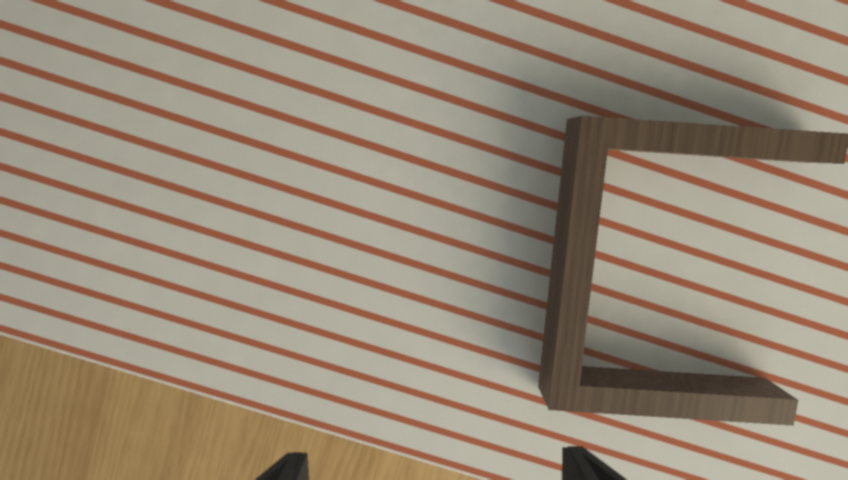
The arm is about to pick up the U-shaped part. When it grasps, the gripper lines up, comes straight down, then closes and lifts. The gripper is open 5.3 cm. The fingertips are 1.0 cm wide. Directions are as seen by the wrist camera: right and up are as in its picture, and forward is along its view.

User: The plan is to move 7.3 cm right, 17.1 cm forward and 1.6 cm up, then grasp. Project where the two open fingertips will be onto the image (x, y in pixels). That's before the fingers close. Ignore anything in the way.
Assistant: (515, 303) and (615, 300)

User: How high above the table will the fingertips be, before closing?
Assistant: 1.4 cm

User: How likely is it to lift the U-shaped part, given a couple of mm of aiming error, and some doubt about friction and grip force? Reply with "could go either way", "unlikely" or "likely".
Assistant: likely

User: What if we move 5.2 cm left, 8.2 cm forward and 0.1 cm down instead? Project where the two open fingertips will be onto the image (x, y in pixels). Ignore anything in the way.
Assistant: (215, 377) and (360, 374)

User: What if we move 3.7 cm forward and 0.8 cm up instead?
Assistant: (337, 386) and (527, 382)

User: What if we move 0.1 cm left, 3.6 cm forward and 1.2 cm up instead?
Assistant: (335, 371) and (526, 367)

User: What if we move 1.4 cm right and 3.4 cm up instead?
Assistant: (375, 309) and (627, 303)

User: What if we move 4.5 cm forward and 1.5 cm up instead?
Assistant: (342, 356) and (522, 352)

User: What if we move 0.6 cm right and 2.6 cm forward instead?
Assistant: (355, 429) and (560, 425)
